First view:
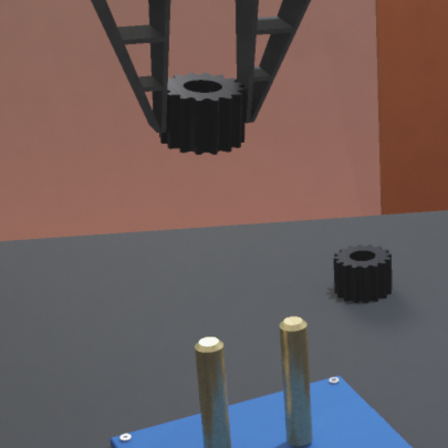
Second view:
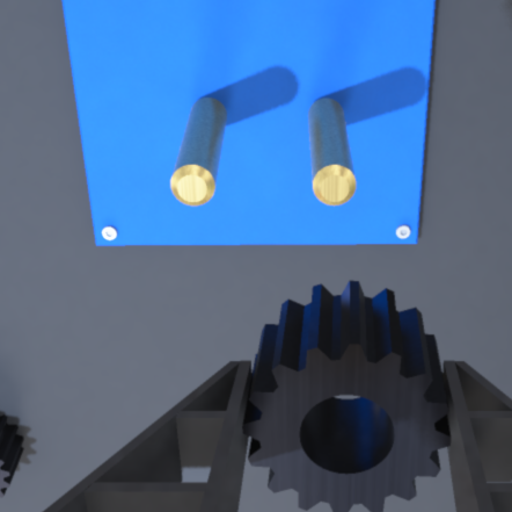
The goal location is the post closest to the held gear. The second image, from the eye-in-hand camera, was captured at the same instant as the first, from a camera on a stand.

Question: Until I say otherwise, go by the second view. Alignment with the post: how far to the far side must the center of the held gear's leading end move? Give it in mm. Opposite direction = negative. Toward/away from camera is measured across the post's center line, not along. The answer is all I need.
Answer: +6

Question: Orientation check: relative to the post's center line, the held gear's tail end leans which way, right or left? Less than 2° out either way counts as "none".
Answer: Left

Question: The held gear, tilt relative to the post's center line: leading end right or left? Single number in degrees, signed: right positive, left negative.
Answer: +3.2

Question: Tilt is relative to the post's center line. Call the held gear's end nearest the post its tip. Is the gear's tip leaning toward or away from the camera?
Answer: It's leaning away from the camera.

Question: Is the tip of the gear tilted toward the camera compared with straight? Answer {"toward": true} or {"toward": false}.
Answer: {"toward": false}
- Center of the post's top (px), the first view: [208, 341]
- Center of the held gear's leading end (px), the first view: [202, 139]
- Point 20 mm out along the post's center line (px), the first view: [205, 298]
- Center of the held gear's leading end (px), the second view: [347, 363]
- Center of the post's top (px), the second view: [334, 188]
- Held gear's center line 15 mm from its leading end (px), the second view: [347, 411]
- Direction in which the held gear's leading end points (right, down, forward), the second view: [0.00, -0.46, 0.89]
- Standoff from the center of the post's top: 90 mm
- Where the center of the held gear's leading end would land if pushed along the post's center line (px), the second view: [326, 169]
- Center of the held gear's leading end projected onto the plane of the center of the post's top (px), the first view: [218, 345]

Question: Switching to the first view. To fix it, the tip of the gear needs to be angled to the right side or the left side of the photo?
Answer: It needs to be angled to the right side.

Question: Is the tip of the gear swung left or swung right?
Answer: It's swung left.

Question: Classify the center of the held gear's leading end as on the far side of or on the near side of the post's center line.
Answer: Near side

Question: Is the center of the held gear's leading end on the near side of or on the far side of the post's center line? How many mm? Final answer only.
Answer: Near side, 4 mm
